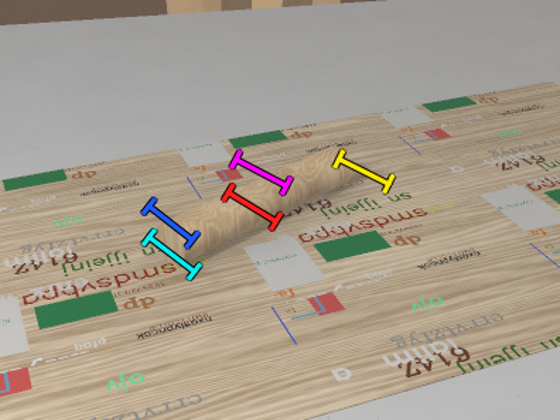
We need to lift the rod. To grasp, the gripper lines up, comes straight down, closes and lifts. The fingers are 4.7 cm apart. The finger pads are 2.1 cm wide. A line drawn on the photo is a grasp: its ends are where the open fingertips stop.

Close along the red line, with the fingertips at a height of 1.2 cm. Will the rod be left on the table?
No
